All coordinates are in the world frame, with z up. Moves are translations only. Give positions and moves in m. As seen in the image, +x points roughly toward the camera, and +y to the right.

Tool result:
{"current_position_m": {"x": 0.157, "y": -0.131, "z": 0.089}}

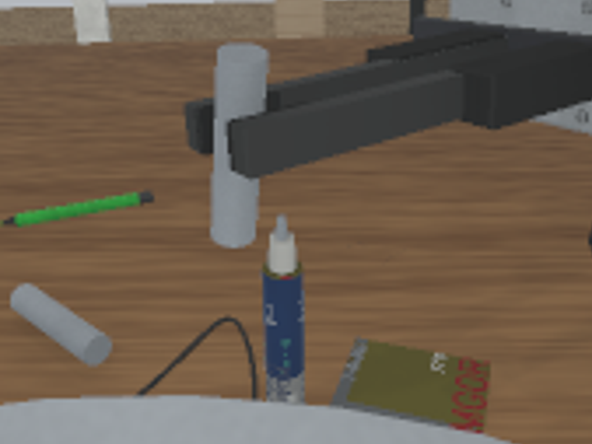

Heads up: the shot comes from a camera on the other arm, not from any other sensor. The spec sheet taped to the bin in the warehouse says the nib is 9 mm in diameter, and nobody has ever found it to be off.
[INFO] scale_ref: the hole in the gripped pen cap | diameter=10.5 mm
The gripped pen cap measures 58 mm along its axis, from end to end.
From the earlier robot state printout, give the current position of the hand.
{"x": 0.157, "y": -0.131, "z": 0.089}
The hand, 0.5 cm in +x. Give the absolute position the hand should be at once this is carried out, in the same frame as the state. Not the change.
{"x": 0.162, "y": -0.131, "z": 0.089}
